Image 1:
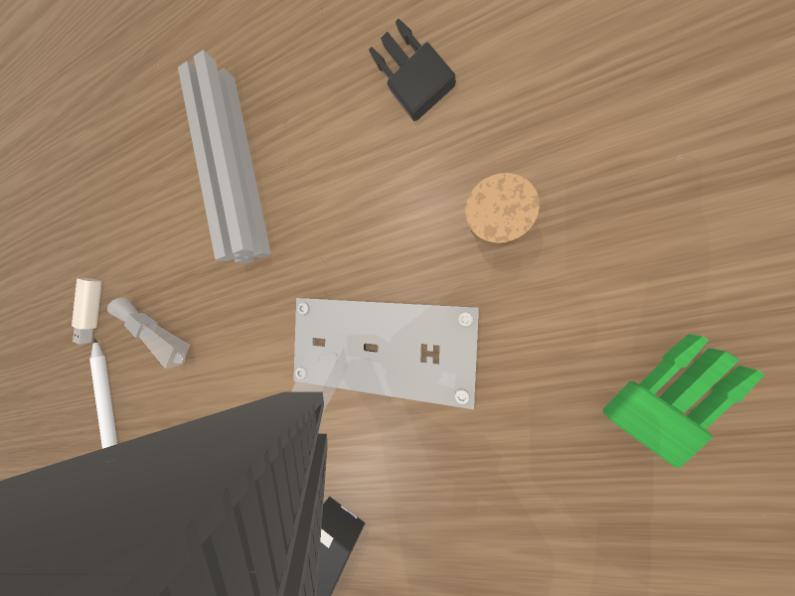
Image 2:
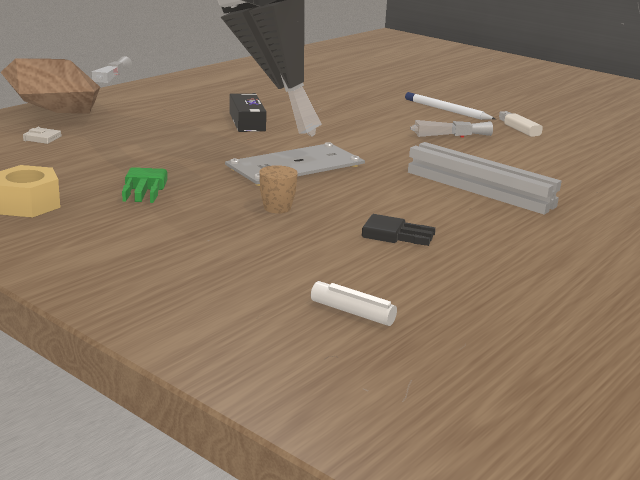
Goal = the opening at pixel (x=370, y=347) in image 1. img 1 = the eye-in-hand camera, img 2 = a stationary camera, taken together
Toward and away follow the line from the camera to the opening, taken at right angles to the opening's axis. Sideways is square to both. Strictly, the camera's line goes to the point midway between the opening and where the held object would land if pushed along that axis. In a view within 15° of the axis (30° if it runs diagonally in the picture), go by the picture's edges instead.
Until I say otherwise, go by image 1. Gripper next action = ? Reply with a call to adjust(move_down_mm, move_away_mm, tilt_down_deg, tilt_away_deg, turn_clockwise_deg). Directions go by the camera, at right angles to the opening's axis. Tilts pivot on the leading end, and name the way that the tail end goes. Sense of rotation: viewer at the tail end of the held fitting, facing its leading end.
adjust(4.8, -11.4, -22, 9, 8)
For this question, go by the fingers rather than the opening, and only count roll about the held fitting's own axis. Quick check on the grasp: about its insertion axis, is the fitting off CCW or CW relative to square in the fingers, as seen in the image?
CCW
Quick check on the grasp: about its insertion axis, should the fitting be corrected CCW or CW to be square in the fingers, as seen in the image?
CW
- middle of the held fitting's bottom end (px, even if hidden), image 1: (331, 353)
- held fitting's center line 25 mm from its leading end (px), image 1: (315, 386)
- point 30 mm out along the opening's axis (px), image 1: (342, 361)
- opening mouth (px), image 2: (299, 160)
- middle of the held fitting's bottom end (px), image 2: (312, 135)
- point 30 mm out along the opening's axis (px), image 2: (300, 122)
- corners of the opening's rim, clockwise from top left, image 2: (293, 160), (302, 158), (304, 160), (296, 161)
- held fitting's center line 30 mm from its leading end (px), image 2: (299, 99)
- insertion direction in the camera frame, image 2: [-0.05, 0.91, 0.42]
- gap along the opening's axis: 18 mm
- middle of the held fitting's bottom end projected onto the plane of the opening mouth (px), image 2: (311, 157)
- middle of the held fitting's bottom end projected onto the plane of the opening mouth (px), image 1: (348, 346)
